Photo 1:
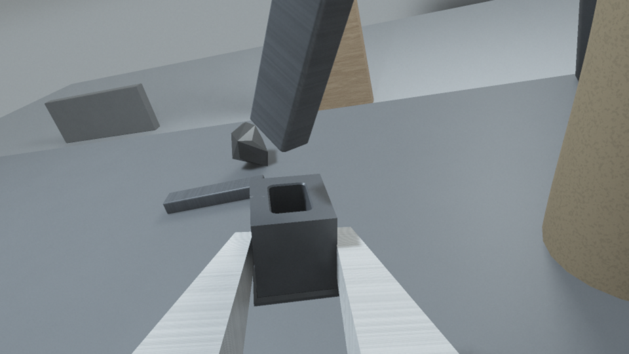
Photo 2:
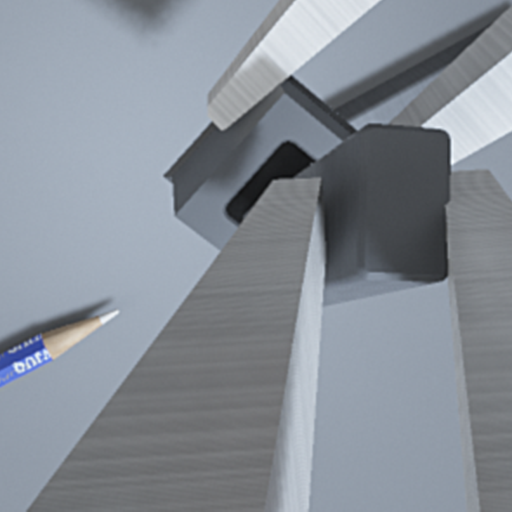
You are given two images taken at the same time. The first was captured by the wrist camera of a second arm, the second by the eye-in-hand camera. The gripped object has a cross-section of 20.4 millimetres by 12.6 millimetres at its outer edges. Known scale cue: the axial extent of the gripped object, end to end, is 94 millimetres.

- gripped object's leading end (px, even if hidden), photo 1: x=278, y=131
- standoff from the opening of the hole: 22.4 mm
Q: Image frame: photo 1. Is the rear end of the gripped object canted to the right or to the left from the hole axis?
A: right
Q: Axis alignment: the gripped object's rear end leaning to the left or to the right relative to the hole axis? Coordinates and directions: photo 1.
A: right
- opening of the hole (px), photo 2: x=278, y=193
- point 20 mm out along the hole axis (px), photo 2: x=288, y=222
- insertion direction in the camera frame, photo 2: [-0.26, -0.18, 0.95]
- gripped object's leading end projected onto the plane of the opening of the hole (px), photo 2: x=260, y=225
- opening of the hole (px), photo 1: x=289, y=196
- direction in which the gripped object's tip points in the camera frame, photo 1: [-0.25, 0.68, 0.70]
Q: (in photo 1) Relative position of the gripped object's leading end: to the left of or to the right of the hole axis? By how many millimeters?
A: 2.5 mm left
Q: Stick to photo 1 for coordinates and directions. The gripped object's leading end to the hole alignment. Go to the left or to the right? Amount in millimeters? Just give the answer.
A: 2.5 mm right
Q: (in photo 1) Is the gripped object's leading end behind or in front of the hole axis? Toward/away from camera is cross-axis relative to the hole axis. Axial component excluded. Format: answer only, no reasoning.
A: behind
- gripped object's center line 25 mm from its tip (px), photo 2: x=296, y=250
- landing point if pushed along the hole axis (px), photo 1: x=281, y=187
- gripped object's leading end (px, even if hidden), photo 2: x=271, y=262
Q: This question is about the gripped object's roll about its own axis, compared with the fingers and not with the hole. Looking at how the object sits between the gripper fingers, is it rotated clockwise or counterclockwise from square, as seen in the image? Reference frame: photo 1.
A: Clockwise
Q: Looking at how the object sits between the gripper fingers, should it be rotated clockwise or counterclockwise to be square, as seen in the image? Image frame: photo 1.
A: Counterclockwise
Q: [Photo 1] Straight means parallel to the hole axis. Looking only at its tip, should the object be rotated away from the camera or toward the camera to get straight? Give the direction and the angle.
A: Toward the camera, 22°
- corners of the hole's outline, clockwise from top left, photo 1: x=268, y=185, x=304, y=182, x=312, y=209, x=271, y=213
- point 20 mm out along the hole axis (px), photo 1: x=286, y=145
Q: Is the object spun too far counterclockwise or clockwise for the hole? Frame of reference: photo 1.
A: Counterclockwise
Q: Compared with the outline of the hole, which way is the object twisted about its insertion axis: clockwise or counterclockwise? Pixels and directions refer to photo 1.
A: It's twisted counterclockwise.
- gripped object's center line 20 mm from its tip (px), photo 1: x=290, y=85
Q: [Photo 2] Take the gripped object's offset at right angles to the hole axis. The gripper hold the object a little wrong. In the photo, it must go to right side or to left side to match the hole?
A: Right side
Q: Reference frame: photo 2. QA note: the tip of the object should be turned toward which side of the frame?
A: Right
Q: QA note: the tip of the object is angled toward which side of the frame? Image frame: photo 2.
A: Left
